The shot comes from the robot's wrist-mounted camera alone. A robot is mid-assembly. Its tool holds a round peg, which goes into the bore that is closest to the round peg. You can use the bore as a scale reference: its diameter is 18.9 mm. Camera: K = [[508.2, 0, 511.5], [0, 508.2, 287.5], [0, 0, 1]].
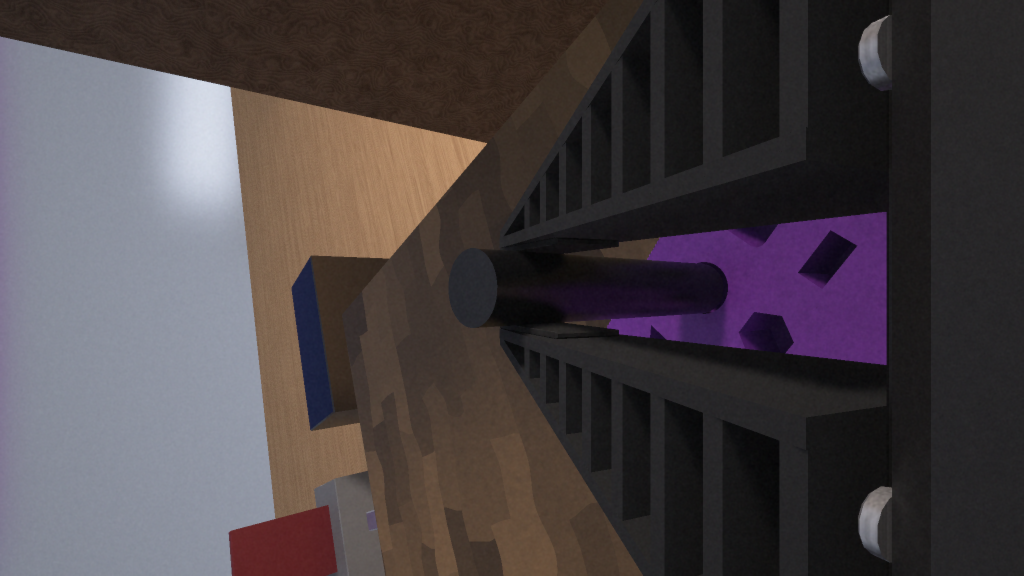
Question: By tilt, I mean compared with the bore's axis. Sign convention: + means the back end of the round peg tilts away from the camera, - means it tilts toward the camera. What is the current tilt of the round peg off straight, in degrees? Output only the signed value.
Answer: -3
